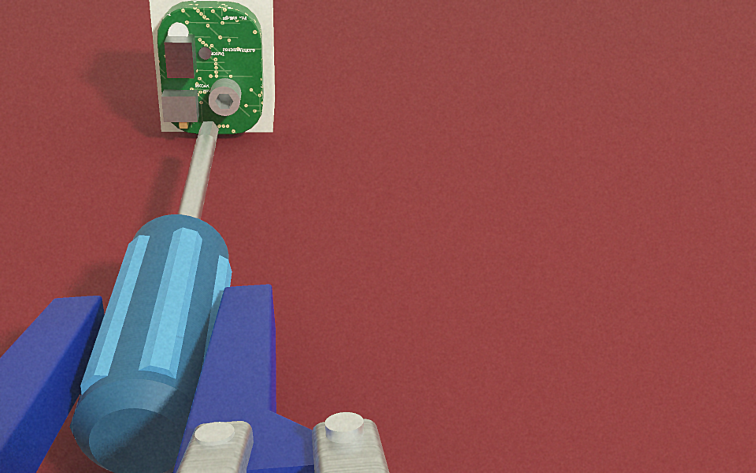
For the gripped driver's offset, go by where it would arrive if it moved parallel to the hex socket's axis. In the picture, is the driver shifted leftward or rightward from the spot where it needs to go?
It's shifted leftward.
